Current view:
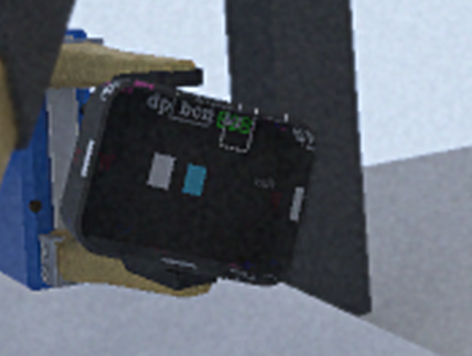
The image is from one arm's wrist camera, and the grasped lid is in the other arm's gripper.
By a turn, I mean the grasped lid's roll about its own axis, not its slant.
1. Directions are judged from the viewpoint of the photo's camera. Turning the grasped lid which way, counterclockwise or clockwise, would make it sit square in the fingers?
counterclockwise
